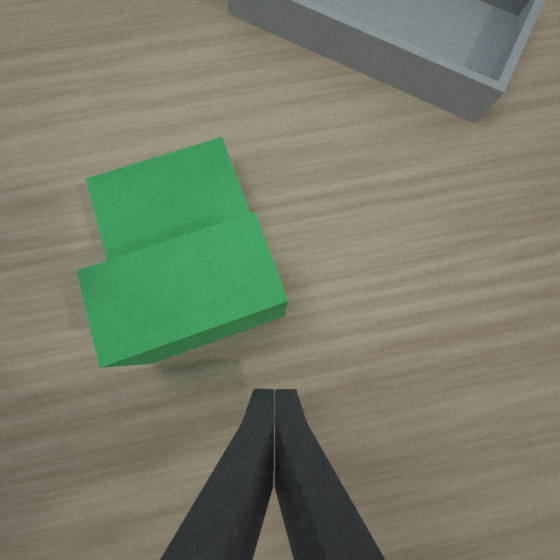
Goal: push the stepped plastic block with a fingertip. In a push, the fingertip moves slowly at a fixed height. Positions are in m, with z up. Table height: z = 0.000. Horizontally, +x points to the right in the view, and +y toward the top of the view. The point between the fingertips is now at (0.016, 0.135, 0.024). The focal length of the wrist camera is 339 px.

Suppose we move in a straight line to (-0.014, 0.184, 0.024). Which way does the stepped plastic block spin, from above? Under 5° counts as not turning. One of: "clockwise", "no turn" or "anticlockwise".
no turn
